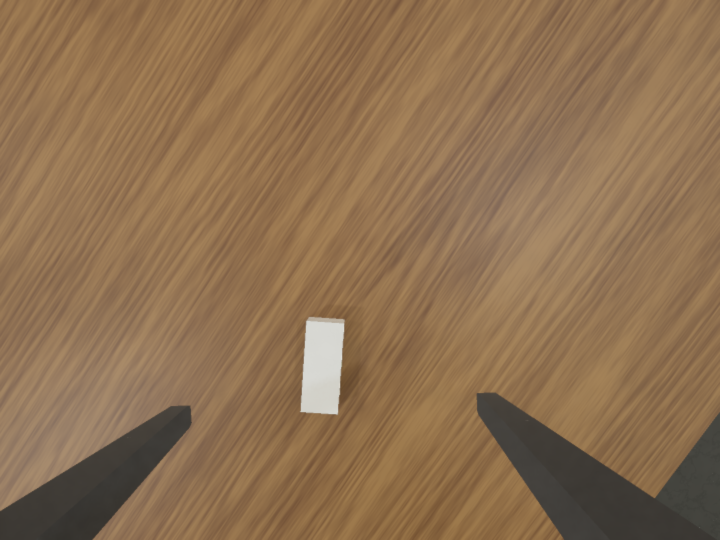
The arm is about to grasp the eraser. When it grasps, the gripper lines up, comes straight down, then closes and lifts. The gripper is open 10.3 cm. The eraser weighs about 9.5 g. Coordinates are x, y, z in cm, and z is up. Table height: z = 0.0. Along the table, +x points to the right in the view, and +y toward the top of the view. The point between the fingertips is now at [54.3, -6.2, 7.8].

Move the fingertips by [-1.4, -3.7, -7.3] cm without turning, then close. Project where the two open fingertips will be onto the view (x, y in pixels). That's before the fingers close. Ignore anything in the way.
[228, 416] and [407, 408]

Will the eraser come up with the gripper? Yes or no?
No

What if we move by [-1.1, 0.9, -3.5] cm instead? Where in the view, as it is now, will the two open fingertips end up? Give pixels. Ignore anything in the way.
[201, 357] and [426, 348]

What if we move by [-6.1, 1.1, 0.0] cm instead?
[16, 386] and [306, 374]

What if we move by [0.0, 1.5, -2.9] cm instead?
[220, 350] and [453, 340]

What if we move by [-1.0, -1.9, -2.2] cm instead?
[192, 432] and [433, 422]

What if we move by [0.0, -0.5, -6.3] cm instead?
[246, 366] and [436, 358]

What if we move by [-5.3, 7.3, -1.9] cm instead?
[73, 214] and [332, 205]

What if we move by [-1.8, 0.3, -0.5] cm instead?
[148, 399] and [424, 387]
